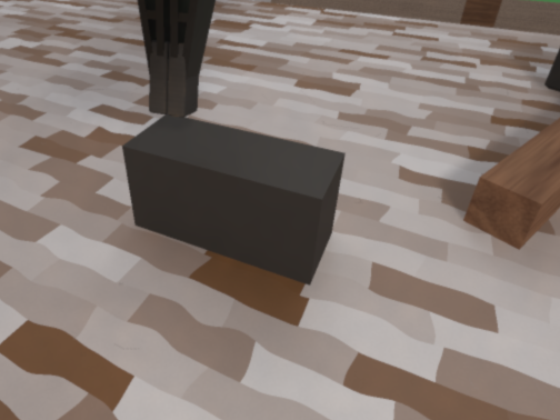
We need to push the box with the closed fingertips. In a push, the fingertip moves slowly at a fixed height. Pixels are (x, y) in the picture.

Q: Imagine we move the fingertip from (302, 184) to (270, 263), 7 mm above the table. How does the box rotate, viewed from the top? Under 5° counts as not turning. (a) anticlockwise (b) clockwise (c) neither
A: b
